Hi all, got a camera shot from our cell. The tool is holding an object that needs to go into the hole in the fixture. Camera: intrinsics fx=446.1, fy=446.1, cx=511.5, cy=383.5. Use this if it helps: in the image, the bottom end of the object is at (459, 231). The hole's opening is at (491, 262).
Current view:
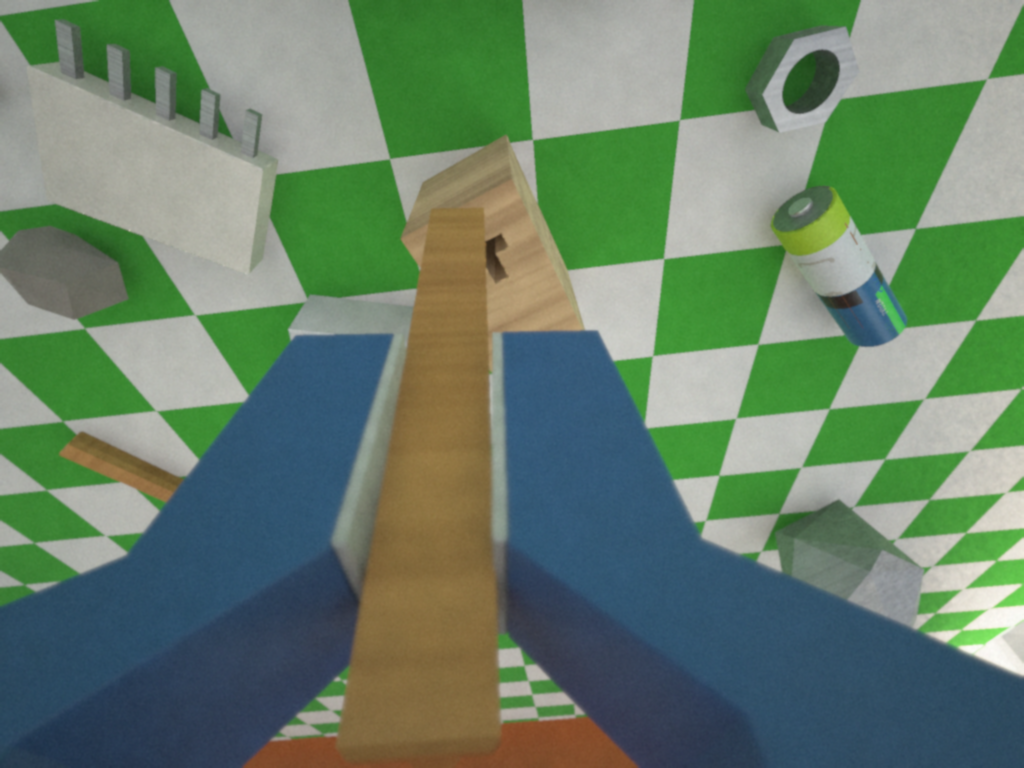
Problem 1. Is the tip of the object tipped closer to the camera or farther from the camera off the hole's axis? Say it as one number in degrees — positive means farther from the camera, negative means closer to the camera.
-4
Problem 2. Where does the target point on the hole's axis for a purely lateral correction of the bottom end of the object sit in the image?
(491, 285)
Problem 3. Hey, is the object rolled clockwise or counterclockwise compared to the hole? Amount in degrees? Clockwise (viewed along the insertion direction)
Clockwise, 27°
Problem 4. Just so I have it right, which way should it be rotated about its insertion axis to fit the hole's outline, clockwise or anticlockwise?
Anticlockwise
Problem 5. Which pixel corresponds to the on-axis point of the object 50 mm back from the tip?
(442, 520)
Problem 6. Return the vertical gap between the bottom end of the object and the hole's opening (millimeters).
9 mm
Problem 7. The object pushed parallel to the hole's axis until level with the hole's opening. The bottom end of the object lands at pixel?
(462, 211)
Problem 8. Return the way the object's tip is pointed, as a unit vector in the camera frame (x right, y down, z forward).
[-0.06, -0.69, 0.72]
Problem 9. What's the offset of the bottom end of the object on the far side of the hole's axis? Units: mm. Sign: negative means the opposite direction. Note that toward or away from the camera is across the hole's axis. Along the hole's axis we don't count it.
-9
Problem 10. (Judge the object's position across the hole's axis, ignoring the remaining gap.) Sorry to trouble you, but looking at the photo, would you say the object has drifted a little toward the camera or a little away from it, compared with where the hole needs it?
toward
